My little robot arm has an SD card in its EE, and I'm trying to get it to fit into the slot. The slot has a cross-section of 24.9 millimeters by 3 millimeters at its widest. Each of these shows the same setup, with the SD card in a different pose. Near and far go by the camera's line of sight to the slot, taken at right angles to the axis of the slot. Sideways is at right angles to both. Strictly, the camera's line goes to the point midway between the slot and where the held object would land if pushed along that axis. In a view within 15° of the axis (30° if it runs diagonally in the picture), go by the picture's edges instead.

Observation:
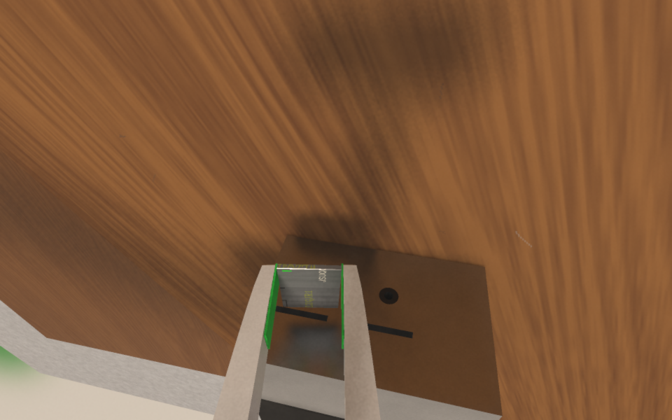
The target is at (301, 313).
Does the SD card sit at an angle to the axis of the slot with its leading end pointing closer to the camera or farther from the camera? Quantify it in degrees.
6 degrees farther
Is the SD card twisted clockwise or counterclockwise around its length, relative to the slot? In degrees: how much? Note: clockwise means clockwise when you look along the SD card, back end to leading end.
12 degrees counterclockwise
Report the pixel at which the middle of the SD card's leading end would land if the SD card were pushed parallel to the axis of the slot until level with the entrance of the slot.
(311, 315)

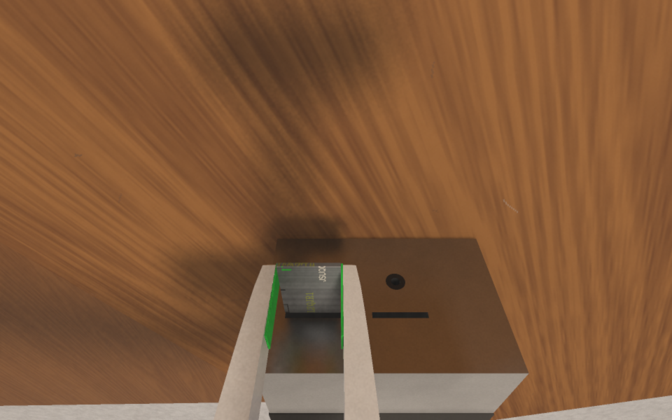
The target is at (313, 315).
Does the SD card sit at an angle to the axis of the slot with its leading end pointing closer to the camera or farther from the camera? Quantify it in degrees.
0 degrees
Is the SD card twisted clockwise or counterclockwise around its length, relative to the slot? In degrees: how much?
0 degrees
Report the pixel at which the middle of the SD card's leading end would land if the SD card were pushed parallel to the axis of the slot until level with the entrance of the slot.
(313, 315)

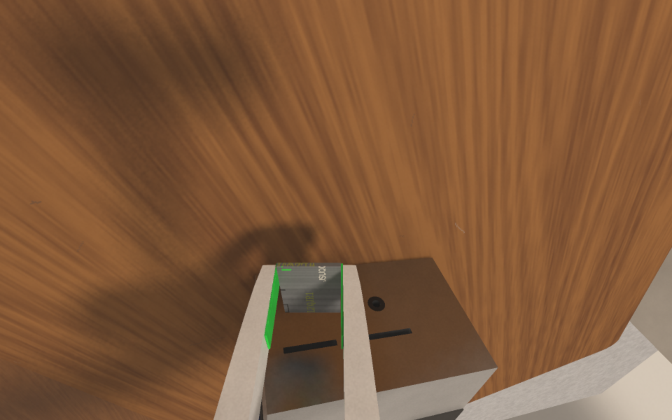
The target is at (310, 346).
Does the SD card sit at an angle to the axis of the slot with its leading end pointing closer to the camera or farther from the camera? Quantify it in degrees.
5 degrees farther
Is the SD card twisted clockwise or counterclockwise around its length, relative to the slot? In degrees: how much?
14 degrees clockwise
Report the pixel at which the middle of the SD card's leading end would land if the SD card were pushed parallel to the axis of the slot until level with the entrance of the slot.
(309, 335)

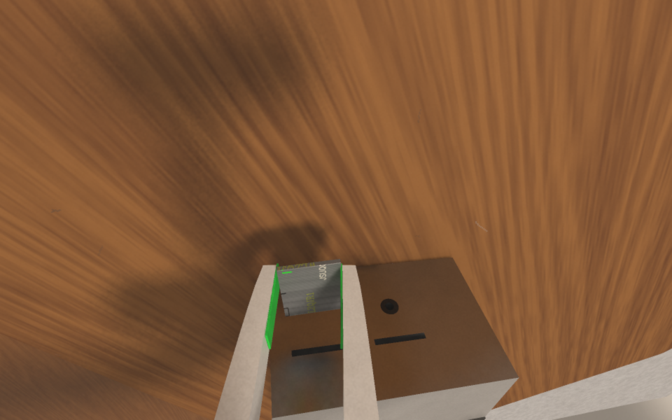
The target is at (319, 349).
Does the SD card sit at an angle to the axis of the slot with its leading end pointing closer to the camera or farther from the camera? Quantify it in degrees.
2 degrees farther
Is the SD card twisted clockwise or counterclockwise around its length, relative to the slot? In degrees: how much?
1 degree clockwise
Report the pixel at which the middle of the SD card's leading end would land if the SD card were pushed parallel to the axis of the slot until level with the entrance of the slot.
(312, 333)

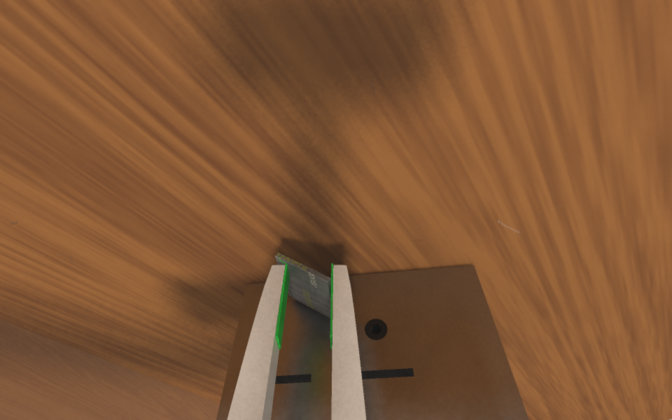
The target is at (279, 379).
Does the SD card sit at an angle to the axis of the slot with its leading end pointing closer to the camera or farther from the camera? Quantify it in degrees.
6 degrees farther
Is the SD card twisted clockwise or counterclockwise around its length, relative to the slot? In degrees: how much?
31 degrees clockwise
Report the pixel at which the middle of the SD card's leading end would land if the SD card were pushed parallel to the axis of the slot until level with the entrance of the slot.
(313, 307)

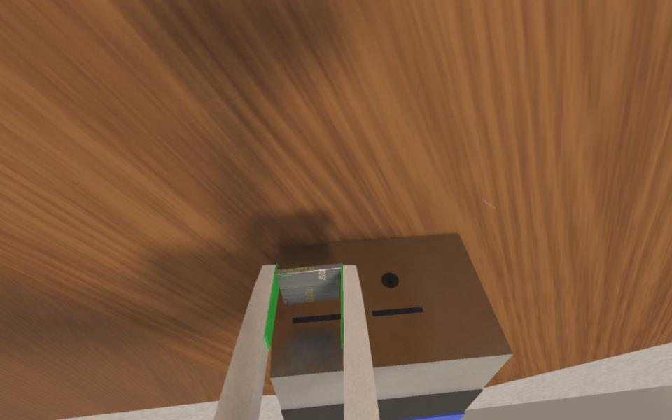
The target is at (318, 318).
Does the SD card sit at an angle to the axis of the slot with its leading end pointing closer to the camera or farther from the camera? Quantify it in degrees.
10 degrees farther
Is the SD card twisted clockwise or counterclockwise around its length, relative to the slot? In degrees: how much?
2 degrees counterclockwise
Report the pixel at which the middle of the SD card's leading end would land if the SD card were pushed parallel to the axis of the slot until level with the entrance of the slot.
(313, 317)

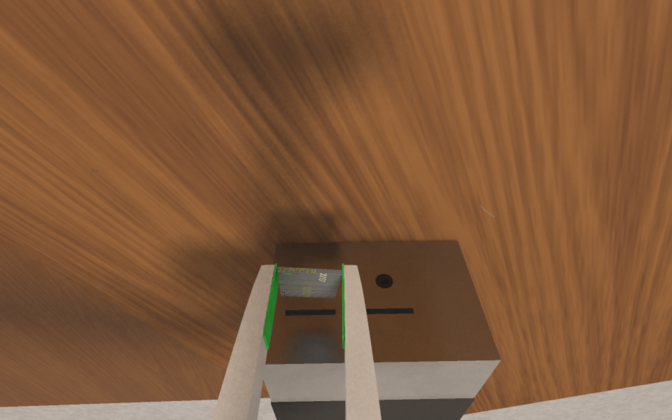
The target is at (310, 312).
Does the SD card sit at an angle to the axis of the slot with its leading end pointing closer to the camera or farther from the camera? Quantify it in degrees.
18 degrees farther
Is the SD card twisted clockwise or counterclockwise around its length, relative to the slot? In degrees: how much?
1 degree clockwise
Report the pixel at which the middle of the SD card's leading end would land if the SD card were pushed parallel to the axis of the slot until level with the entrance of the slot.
(310, 316)

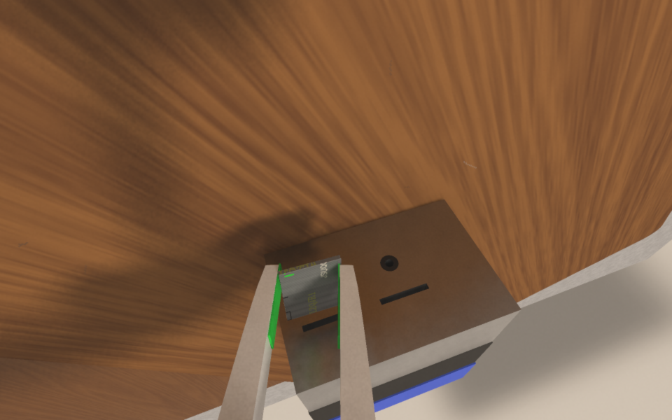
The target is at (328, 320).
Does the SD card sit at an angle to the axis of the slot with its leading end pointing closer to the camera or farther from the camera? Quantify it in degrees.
8 degrees closer
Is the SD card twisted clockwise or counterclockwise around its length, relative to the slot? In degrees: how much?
1 degree counterclockwise
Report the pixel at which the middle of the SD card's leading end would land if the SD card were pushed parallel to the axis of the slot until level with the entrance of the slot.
(317, 321)
